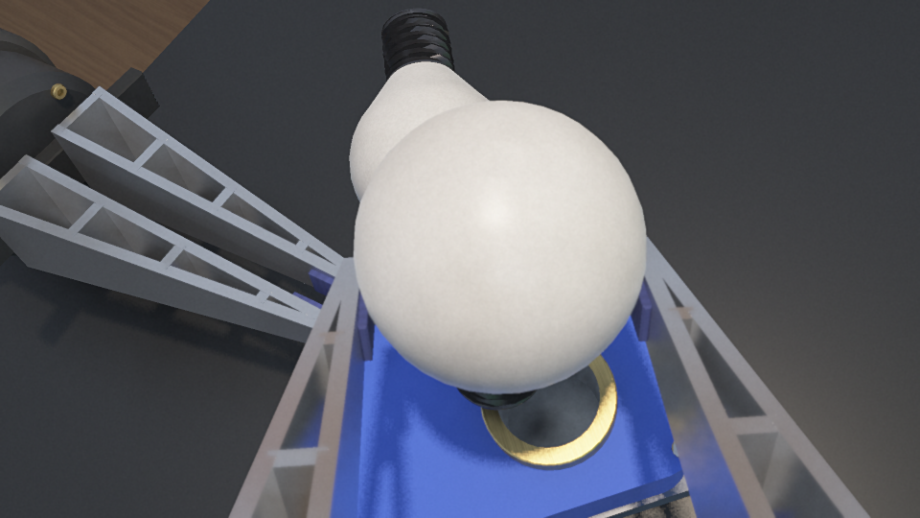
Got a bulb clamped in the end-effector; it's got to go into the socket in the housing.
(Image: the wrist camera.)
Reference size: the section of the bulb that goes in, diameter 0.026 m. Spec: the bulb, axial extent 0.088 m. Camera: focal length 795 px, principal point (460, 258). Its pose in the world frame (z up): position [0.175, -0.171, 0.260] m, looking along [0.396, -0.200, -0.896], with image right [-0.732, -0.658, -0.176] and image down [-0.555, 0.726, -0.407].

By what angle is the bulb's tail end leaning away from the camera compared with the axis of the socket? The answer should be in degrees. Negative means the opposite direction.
3

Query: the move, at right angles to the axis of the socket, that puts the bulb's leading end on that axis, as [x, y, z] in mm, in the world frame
[-13.6, -3.3, 0.0]

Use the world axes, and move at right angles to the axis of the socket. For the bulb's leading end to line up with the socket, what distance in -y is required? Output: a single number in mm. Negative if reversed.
3.3

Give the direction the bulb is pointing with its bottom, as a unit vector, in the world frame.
[0.03, 0.17, -0.98]

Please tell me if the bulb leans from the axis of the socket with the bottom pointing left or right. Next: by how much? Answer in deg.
left, 10°

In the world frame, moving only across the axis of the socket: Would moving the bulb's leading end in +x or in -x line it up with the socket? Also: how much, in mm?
-x, 13.6 mm

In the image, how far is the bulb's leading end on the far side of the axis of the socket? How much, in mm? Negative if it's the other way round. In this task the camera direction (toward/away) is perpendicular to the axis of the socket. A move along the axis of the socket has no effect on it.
10.3

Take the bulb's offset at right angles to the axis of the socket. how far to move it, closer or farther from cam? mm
closer, 10.3 mm
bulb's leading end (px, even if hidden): (497, 365)
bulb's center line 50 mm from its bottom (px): (498, 271)
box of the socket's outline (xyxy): [496, 346, 599, 447]
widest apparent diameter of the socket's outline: 104 px
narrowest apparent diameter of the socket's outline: 101 px
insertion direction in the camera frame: [0.18, 0.41, 0.90]
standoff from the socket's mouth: 7.7 mm
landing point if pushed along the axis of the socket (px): (501, 373)
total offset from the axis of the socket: 14.0 mm
